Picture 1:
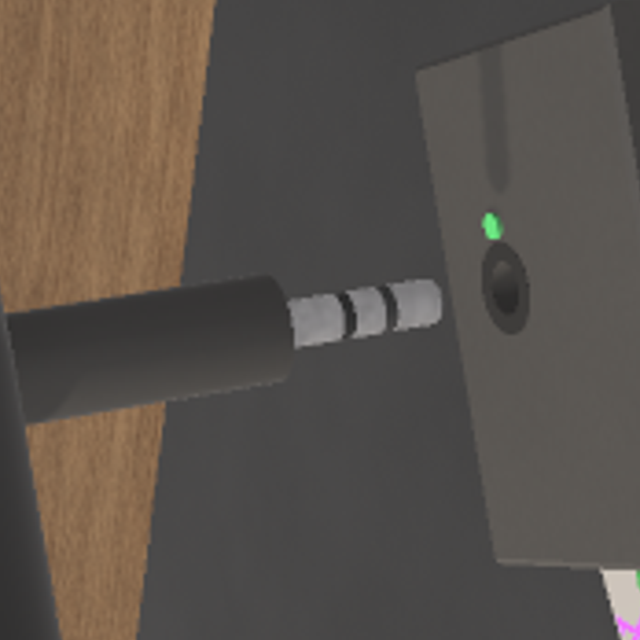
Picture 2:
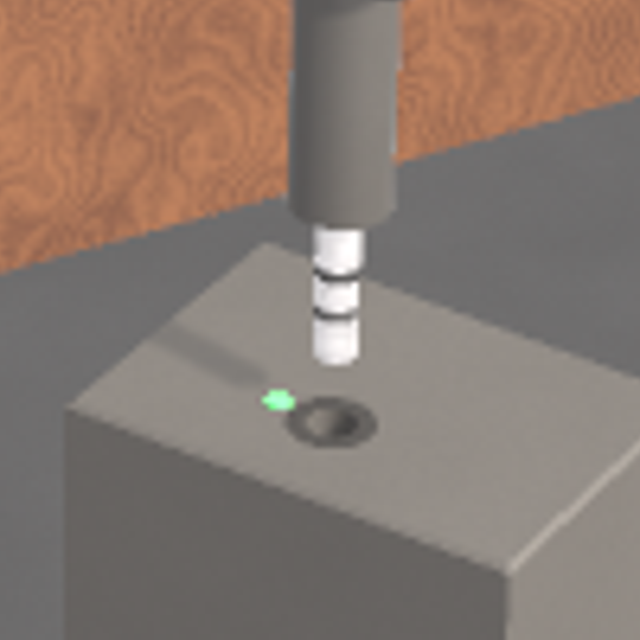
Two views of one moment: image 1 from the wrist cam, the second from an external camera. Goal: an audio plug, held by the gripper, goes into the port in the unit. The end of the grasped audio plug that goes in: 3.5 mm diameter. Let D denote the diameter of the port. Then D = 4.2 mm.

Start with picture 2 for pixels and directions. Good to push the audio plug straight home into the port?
Yes. It's lined up and straight, so slide it straight in.
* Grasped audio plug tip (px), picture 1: (436, 300)
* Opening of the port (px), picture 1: (505, 288)
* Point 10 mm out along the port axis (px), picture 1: (390, 307)
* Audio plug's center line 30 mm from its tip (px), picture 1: (70, 360)
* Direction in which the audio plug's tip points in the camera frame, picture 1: [0.93, -0.14, 0.33]
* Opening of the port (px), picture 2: (331, 423)
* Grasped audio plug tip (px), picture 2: (334, 357)
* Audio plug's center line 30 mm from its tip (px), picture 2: (345, 19)
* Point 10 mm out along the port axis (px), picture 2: (334, 315)
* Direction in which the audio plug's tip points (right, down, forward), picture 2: [-0.09, 0.74, 0.67]
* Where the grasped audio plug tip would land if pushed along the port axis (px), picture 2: (332, 422)
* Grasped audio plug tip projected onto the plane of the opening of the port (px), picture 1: (506, 288)
